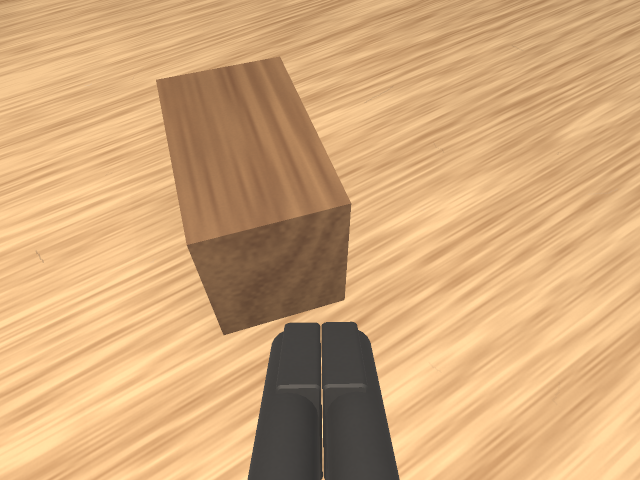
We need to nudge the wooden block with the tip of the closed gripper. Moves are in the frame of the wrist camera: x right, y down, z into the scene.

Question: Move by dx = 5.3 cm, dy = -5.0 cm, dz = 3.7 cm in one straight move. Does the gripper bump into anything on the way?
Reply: No.

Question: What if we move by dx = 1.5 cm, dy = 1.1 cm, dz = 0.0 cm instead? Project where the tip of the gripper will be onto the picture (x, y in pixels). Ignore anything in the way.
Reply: (379, 407)

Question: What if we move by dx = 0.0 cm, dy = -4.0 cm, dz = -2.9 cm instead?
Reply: (321, 200)

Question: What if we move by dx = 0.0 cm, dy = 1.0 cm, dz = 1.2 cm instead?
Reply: (321, 388)

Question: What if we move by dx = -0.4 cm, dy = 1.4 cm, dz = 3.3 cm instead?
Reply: (309, 378)

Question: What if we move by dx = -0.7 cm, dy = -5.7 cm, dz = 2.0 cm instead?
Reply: (298, 160)

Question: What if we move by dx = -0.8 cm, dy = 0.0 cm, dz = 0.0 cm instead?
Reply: (289, 363)

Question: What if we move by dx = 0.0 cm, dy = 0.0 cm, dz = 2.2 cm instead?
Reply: (321, 344)
